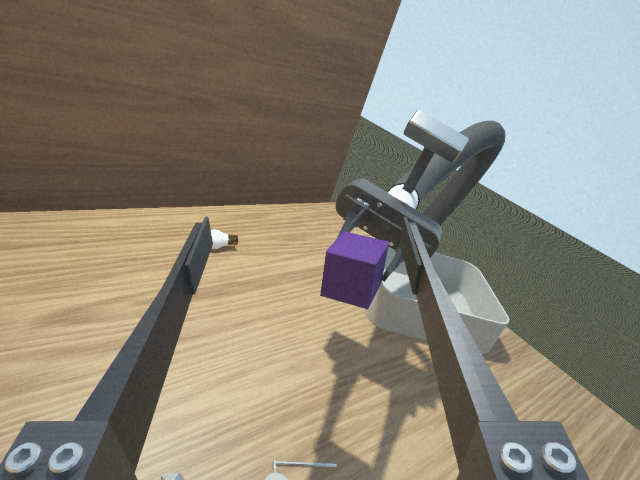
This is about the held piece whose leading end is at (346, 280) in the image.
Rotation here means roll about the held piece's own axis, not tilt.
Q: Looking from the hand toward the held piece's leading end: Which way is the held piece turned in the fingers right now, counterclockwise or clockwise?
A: clockwise
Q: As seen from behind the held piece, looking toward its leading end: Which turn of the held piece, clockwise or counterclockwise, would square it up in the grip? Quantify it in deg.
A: counterclockwise, 20.1°
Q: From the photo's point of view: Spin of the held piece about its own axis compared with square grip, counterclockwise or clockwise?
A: counterclockwise
